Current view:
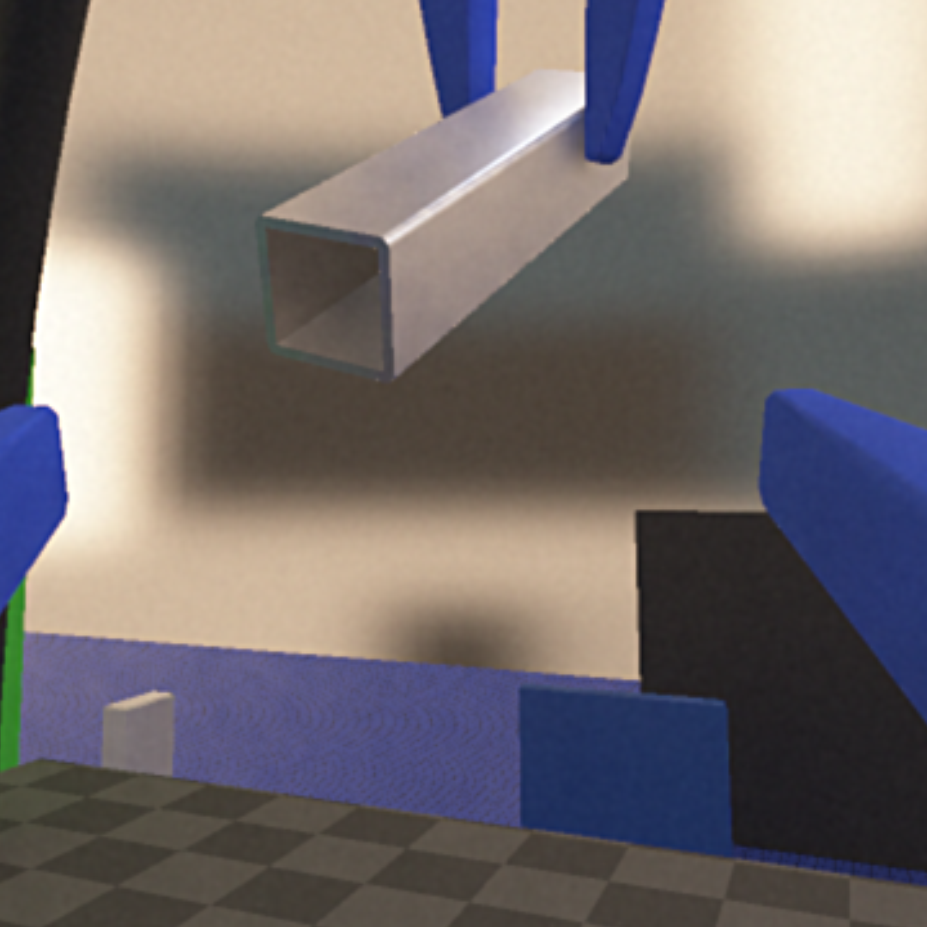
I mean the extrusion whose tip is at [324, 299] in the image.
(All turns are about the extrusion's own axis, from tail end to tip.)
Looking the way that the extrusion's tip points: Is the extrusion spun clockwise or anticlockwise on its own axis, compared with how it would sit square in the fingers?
Anticlockwise

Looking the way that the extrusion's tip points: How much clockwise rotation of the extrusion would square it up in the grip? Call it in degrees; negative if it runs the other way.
12.0

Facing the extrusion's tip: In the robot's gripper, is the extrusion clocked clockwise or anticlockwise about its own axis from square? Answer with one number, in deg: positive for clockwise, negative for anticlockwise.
12.0
